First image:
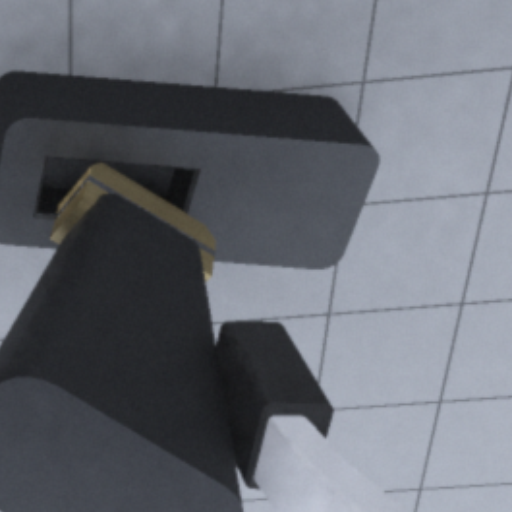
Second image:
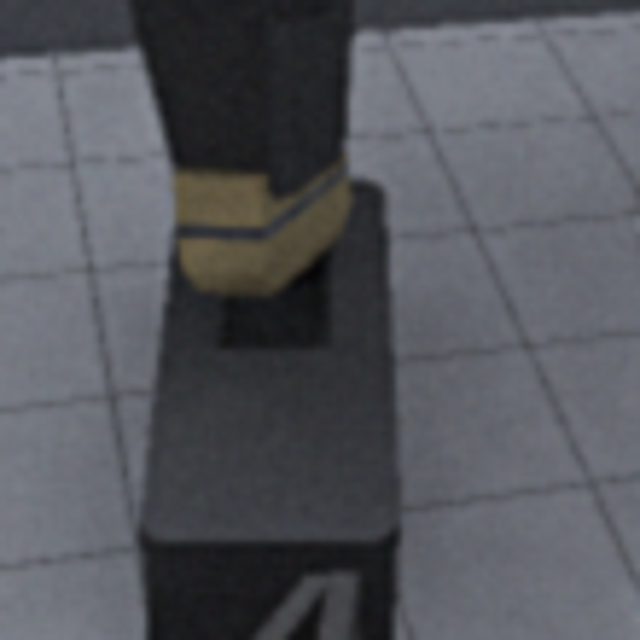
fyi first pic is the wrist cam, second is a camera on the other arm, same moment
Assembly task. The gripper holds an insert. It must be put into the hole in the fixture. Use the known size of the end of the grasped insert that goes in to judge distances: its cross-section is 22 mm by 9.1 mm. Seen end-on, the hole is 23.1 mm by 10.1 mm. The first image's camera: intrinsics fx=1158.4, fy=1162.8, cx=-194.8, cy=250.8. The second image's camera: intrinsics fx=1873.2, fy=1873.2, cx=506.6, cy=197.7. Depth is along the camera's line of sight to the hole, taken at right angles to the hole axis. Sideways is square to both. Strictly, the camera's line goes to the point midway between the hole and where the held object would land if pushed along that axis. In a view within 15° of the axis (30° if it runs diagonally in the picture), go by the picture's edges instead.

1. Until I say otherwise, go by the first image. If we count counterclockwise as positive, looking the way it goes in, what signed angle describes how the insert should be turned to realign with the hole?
22°

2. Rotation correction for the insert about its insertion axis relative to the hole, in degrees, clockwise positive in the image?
-22

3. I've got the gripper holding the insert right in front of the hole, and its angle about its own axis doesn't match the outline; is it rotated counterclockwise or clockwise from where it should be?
It's rotated 22° clockwise from where it should be.

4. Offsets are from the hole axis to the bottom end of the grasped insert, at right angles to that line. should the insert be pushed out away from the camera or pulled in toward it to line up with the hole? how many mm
pulled in toward the camera, 1.7 mm

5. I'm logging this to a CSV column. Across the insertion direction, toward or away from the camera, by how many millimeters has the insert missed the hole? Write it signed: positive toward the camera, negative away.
-1.7

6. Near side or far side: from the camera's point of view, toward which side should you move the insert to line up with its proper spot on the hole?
Near side

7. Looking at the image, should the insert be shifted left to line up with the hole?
Yes

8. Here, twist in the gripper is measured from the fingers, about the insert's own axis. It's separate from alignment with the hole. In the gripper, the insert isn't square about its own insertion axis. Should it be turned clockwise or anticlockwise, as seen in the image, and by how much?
anticlockwise, 25°

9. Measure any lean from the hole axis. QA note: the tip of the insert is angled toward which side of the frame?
Right

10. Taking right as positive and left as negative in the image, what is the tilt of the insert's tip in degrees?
17°
